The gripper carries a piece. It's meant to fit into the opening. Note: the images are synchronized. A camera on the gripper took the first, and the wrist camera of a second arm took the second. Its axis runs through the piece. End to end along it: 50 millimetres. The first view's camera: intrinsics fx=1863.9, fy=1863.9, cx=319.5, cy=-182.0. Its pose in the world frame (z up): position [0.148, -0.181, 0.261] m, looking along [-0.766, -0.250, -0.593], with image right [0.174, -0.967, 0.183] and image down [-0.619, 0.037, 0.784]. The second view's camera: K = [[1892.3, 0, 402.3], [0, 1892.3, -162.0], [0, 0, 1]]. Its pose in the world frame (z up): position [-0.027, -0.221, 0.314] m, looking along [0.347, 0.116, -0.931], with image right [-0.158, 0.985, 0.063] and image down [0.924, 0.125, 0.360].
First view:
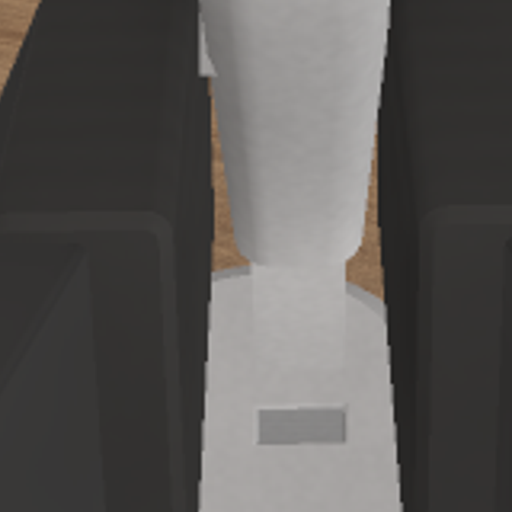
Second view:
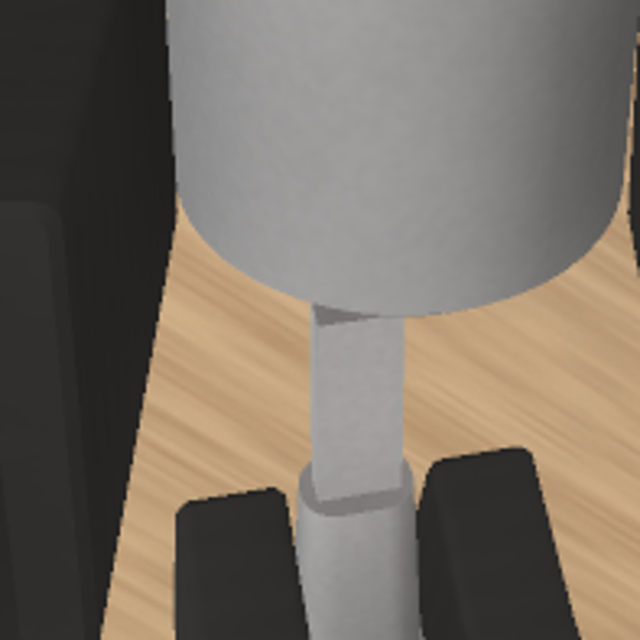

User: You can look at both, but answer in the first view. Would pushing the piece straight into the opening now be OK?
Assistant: Yes. It's lined up and straight, so slide it straight in.
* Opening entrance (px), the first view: (300, 423)
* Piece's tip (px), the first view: (299, 354)
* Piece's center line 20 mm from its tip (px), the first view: (297, 172)
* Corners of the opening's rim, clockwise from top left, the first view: (257, 407), (343, 406), (344, 439), (257, 441)
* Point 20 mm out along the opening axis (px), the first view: (299, 259)
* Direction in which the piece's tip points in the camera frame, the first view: [0.00, 0.70, 0.71]
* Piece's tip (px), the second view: (357, 308)
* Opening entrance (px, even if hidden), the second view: (357, 191)
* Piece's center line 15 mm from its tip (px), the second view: (356, 487)
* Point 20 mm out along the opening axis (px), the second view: (355, 441)
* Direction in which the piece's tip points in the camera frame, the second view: [0.01, -0.88, -0.48]
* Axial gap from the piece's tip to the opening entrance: 9.0 mm
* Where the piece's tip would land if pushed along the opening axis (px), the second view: (358, 191)
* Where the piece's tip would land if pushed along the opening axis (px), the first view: (300, 423)
